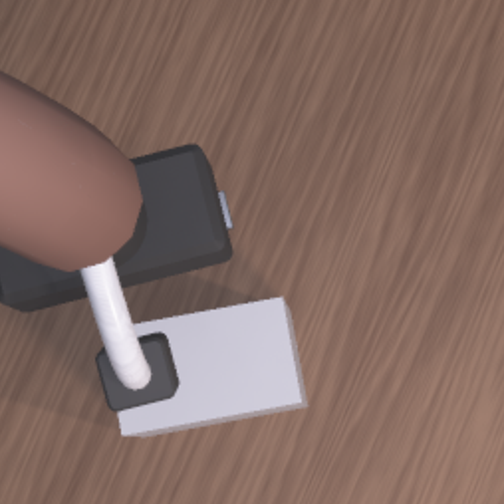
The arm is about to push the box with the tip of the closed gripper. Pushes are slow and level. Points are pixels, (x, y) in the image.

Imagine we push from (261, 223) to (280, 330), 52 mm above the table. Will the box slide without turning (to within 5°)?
No.
